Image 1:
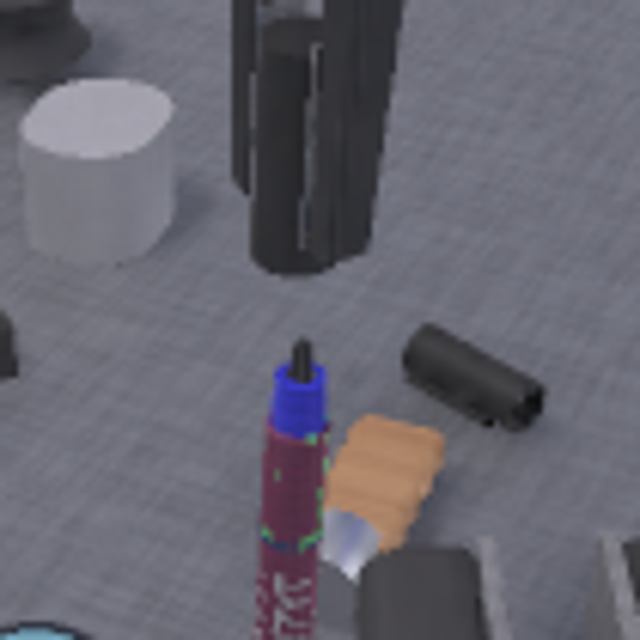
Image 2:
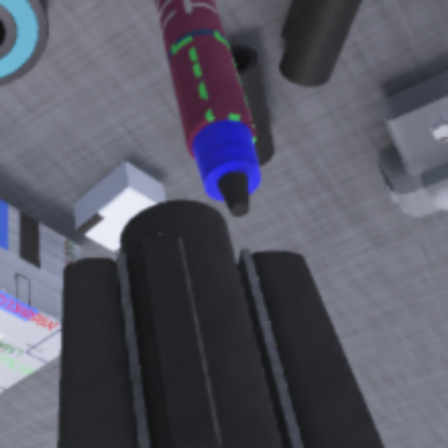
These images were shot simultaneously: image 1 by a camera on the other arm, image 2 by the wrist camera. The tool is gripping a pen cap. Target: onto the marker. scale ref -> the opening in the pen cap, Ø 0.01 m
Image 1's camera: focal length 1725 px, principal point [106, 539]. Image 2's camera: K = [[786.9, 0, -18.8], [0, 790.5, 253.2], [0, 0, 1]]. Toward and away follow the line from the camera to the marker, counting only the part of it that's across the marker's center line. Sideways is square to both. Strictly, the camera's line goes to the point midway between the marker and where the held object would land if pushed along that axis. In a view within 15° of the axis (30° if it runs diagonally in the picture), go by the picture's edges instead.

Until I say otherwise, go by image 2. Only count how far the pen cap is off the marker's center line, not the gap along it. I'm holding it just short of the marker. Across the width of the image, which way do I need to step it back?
To the right.
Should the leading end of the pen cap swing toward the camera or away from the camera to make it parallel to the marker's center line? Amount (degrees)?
0°
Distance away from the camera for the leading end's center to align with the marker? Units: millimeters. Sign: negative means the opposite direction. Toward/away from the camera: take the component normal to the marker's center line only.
+7.2
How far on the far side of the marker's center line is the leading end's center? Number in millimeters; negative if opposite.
-7.2
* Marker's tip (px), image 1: [303, 344]
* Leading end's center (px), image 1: [294, 254]
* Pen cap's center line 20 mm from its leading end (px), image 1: [302, 133]
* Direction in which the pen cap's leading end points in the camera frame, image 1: [0.02, 0.76, 0.65]
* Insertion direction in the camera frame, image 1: [0.02, 0.76, 0.65]
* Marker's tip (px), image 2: [240, 210]
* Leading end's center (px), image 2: [172, 235]
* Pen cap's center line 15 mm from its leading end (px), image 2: [190, 331]
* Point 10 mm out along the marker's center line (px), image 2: [254, 265]
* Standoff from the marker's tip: 8.3 mm
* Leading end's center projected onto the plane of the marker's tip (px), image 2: [164, 190]
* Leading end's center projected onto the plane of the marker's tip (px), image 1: [291, 301]
